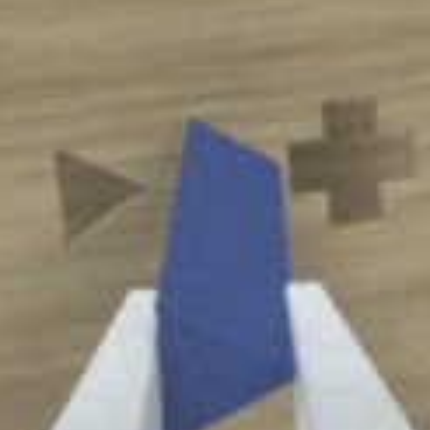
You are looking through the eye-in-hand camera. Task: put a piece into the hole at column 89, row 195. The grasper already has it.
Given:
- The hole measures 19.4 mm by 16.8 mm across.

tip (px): (221, 164)
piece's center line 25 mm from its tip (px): (218, 204)
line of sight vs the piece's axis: 15 degrees
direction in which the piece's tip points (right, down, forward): [0.07, -0.23, 0.97]
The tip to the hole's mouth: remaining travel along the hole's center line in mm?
Hard to tell from nearly end-on: probably 0 to 7 mm. A look from the side would settle it.
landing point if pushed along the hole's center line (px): (219, 161)
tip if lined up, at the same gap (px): (90, 198)
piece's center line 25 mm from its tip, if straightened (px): (239, 195)
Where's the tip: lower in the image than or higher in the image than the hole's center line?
higher
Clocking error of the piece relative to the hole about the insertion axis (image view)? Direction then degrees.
CW 3 deg
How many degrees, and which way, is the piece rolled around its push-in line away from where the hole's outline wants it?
3° clockwise.
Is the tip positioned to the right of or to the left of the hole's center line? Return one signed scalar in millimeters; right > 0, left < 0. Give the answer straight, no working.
23.9
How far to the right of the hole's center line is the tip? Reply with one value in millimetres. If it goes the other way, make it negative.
23.9
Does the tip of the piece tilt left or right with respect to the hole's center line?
right
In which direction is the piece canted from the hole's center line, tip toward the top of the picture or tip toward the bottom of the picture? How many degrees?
4 degrees up
